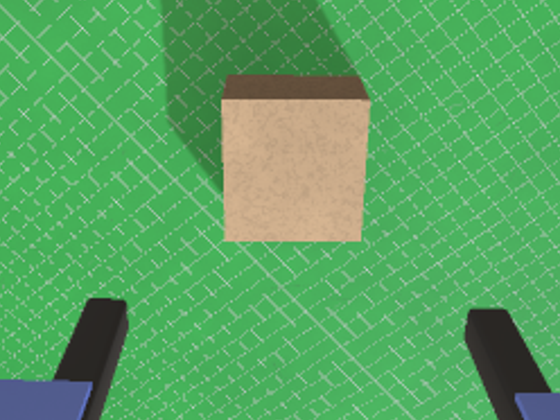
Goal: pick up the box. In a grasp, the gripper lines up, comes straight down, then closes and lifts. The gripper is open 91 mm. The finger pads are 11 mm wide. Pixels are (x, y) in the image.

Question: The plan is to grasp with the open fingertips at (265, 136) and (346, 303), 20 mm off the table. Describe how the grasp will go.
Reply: A finger hits the box on the way in.
